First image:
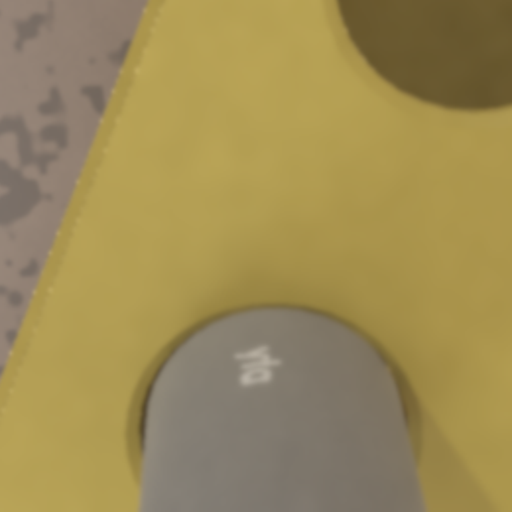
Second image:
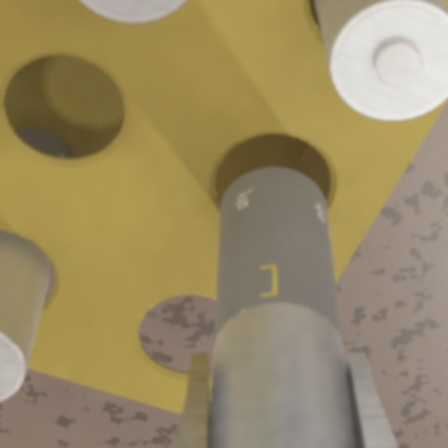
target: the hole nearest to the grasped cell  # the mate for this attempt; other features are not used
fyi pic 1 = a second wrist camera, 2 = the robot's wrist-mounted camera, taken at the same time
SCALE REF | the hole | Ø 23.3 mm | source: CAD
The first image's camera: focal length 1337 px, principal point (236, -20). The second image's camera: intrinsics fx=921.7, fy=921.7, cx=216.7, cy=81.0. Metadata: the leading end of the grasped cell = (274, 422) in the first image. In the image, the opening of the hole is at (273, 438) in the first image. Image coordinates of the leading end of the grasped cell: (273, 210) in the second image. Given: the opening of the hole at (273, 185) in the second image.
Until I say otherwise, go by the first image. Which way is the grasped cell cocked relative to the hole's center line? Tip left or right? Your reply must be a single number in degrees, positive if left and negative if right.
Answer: 2

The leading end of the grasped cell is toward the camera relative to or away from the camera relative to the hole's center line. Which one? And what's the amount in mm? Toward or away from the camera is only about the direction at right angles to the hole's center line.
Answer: Toward, 4 mm

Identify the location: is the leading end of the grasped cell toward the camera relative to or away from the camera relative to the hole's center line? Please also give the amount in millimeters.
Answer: Toward, 4 mm
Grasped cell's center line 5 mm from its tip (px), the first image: (277, 457)
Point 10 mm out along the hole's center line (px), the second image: (275, 215)
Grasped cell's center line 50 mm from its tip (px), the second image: (280, 408)
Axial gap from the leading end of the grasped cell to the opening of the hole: 3 mm
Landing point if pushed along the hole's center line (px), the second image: (272, 200)
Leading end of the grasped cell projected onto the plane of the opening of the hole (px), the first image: (273, 400)
